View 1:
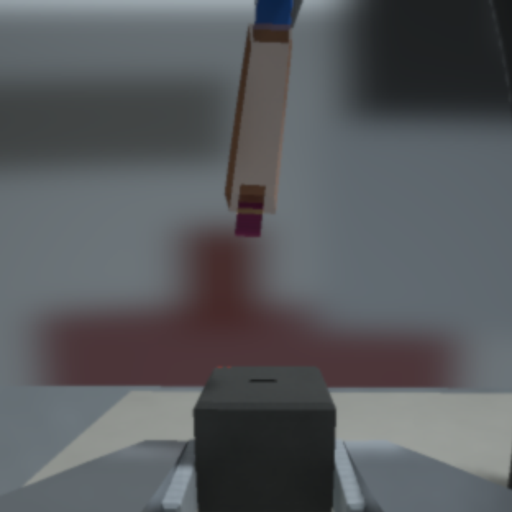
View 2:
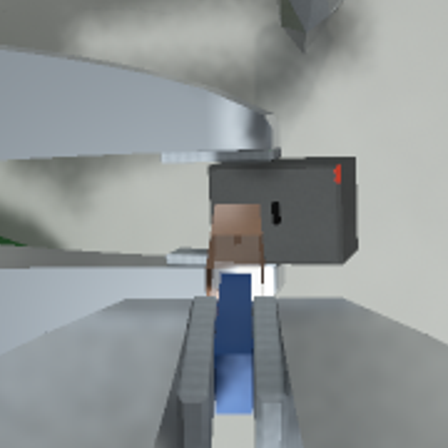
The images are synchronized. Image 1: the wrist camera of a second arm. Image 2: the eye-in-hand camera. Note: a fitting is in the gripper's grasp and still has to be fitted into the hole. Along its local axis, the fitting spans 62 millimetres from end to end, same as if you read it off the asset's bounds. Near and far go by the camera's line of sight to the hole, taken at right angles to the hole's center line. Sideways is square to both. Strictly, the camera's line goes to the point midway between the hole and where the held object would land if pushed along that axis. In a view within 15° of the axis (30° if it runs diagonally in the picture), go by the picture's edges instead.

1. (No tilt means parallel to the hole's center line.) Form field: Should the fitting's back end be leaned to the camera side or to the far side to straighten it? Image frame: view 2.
The back end should be leaned 14.2° to the far side.
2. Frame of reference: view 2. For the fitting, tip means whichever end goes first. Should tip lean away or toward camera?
toward
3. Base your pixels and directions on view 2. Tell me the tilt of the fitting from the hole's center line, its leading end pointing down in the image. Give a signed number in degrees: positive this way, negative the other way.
-12.2
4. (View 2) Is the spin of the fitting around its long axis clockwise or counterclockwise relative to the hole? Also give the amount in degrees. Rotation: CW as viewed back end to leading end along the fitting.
Hard to tell from this view: somewhere between 28.0 degrees clockwise and 2.0 degrees counterclockwise. I'd look again from closer, or from another side.
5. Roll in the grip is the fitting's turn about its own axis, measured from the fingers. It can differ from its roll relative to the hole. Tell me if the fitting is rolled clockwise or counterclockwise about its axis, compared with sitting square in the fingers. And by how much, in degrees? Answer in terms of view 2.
Can't tell exactly from this view: somewhere between 13.0 degrees clockwise and 17.0 degrees counterclockwise. A closer look or another angle would help.
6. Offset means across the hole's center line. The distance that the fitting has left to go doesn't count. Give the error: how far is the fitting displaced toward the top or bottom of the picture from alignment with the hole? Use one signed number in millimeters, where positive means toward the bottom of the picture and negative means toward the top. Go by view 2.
-2.0 mm
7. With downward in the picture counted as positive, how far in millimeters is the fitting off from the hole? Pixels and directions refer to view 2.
-2.0 mm
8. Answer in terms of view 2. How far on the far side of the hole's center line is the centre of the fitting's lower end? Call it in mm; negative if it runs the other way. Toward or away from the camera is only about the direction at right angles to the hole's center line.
-1.0
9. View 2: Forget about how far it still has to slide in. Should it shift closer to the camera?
No
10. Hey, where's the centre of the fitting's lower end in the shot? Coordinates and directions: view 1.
[247, 235]
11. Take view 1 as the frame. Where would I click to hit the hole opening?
[263, 381]
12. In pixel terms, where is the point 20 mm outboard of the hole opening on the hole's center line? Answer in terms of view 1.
[262, 248]
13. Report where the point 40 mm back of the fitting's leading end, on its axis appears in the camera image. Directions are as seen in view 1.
[271, 31]
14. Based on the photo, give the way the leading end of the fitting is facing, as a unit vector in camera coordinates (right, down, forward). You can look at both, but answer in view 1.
[-0.09, 0.99, -0.07]
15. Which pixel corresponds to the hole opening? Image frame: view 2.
[276, 213]
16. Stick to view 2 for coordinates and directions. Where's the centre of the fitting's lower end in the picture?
[237, 219]
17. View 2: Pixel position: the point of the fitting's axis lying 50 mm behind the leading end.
[234, 334]
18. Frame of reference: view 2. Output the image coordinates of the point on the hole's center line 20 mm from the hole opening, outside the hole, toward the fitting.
[242, 231]
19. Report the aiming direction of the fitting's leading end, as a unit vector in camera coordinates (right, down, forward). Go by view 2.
[-0.01, -0.25, 0.97]
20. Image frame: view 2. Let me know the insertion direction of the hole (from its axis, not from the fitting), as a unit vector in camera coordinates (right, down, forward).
[0.30, -0.18, 0.94]
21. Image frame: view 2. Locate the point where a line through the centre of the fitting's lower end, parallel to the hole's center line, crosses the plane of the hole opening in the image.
[275, 201]
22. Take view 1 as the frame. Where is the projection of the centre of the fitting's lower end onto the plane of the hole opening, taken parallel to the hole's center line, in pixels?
[248, 381]
